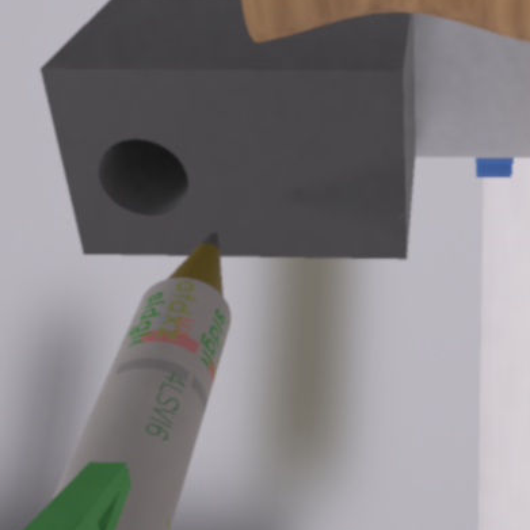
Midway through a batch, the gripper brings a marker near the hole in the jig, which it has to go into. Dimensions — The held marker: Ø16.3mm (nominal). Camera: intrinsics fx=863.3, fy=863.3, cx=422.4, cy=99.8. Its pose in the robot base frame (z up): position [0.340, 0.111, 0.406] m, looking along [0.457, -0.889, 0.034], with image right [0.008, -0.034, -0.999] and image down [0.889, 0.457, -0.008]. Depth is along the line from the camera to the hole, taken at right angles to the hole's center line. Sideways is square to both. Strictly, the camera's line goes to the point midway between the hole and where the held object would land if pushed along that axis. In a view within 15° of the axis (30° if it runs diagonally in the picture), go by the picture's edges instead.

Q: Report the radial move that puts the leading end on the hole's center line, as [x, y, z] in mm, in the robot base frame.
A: [-4.9, 0.0, 18.3]
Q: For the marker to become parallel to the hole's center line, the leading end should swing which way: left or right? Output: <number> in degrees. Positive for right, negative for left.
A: 1
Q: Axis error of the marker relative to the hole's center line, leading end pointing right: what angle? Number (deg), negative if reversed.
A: -1
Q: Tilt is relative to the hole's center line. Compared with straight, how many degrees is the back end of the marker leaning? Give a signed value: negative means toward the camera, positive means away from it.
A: -2°
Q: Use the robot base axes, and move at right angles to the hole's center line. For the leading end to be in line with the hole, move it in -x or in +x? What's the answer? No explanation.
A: -x
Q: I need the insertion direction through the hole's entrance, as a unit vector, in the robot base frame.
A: [0.00, -1.00, 0.00]
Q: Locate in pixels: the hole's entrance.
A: [143, 178]
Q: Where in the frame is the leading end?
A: [214, 235]
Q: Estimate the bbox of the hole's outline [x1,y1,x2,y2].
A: [98, 139, 188, 215]
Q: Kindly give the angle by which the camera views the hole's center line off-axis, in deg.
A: 38
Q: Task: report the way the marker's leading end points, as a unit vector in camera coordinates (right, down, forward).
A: [0.00, -0.44, 0.90]
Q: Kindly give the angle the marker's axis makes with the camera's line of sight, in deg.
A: 37
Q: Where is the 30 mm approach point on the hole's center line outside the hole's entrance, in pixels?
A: [91, 265]
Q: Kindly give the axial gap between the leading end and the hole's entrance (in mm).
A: 13.6
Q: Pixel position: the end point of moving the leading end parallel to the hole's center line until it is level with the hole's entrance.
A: [230, 198]
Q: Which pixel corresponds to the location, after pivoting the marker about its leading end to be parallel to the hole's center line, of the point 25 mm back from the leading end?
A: [179, 319]
